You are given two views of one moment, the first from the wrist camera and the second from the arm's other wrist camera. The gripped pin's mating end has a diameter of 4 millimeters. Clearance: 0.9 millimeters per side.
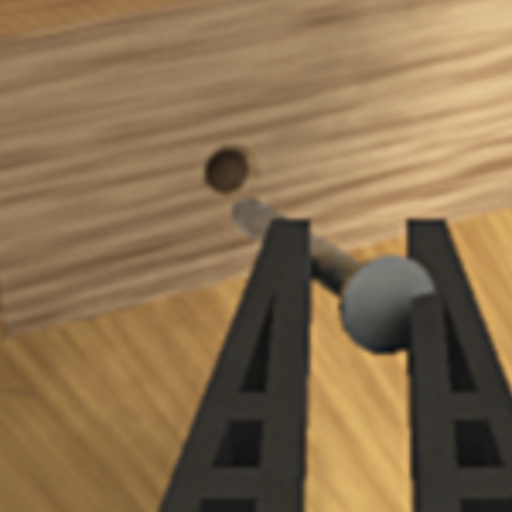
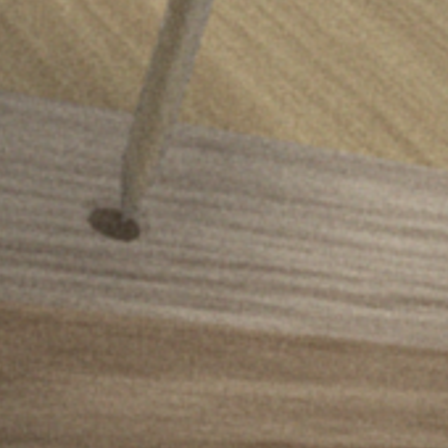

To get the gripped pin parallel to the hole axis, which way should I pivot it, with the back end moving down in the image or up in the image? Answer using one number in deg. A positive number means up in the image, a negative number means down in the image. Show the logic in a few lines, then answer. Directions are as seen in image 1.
Tip at [235, 205]
50 mm back along its center line: [389, 306]
If it were straight, that would be at [411, 351]
The difference has a component of 47.6 px up in the image
At about 10.68 px/mm, that's 47.6 / 10.68 = 4.5 mm
Its back end leans asin(4.5 / 50) = 5° that way, so its tip points down in the image
=> -5

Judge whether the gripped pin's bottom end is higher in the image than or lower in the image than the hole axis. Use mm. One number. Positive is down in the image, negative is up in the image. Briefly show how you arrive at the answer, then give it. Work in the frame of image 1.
Tip at [235, 205], hole at [229, 173]
Gap along the axis ≈ 2.6 mm
Pushed straight in, it lands at [228, 200]
Its miss has a component of 27.1 px down in the image
Scale that way ≈ 7.85 px/mm
Offset = 27.1 / 7.85 = 3.5 mm
=> +3.5

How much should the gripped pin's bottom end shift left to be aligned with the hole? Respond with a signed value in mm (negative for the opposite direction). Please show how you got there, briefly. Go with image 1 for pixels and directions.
Tip at [235, 205], hole at [229, 173]
Gap along the axis ≈ 2.6 mm
Pushed straight in, it lands at [228, 200]
Its miss has a component of 1.1 px left
Scale that way ≈ 7.79 px/mm
Offset = 1.1 / 7.79 = 0.1 mm
=> -0.1

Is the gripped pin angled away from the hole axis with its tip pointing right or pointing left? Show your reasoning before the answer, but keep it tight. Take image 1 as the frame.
Tip at [235, 205]
50 mm back along its center line: [389, 306]
If it were straight, that would be at [411, 351]
The difference has a component of 21.2 px left
At about 10.33 px/mm, that's 21.2 / 10.33 = 2.1 mm
Its back end leans asin(2.1 / 50) = 2° that way, so its tip points right
=> right
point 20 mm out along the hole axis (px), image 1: [285, 216]
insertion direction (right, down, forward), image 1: [-0.39, -0.16, 0.90]
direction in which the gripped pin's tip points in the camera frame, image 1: [-0.35, -0.07, 0.93]
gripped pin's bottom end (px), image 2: [124, 219]
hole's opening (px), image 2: [116, 218]
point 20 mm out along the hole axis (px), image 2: [177, 59]
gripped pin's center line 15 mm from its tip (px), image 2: [163, 91]
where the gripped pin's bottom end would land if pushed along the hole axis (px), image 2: [116, 238]
